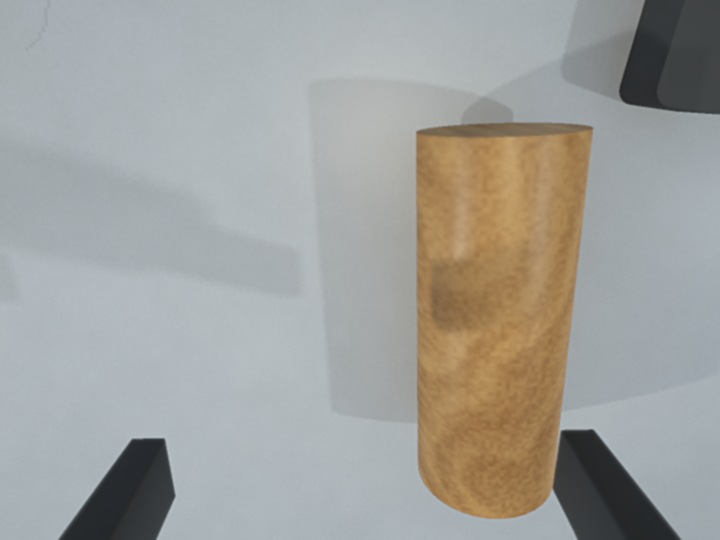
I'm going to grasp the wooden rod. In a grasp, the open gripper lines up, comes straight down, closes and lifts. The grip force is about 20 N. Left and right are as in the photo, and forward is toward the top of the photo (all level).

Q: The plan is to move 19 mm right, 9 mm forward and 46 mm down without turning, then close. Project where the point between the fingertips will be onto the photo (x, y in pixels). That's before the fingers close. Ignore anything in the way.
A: (434, 306)

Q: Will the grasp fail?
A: No

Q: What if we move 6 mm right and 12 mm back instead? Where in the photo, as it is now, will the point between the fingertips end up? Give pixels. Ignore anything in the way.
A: (398, 518)
